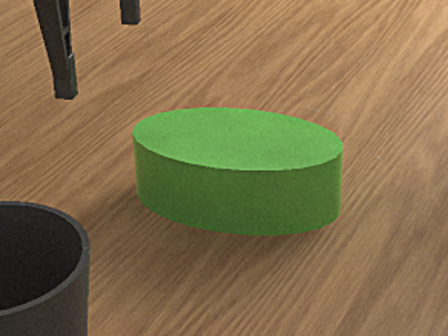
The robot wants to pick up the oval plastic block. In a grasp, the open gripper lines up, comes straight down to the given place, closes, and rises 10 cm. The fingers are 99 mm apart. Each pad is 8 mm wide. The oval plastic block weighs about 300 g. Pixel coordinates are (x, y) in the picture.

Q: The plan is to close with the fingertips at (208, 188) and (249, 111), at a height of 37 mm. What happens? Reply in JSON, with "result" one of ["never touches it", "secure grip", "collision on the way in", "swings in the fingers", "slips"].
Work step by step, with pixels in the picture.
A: Way in: clear.
The fingers overlap it by 7 mm from their tips.
Width at the pads: 75 mm
Once gripped, the pads press on it head-on.
Weight: about 300 g
Center of mass: (236, 168), 4 mm horizontally from the middle of where it's gripped
The pads can hold that.
Answer: {"result": "secure grip"}
